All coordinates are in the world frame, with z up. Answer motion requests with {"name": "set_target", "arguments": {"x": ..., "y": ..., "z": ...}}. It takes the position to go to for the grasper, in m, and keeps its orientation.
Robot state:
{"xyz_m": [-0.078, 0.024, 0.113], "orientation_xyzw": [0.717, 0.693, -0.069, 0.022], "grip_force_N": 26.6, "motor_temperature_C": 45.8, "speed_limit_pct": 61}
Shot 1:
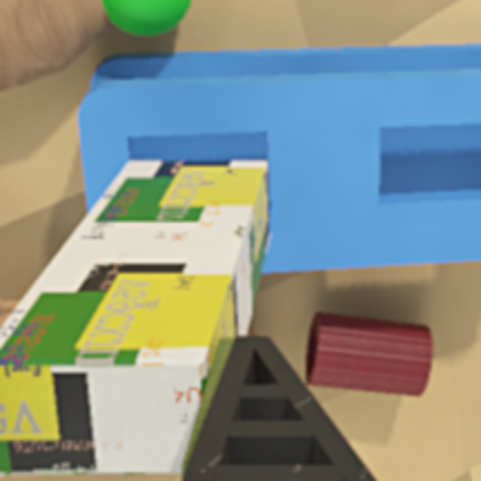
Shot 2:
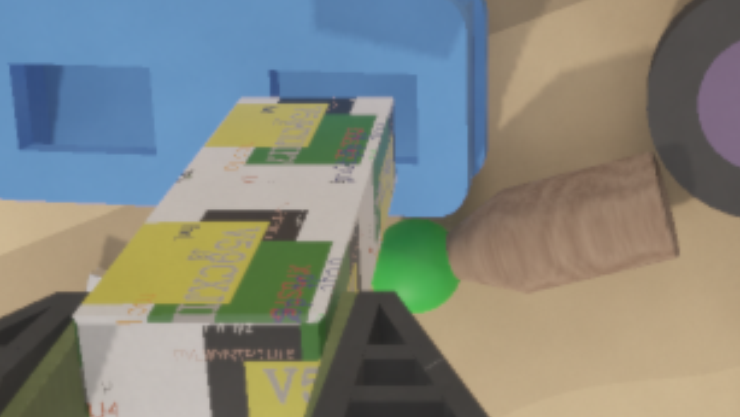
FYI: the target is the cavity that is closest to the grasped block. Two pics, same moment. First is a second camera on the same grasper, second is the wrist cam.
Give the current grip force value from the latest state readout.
26.6 N
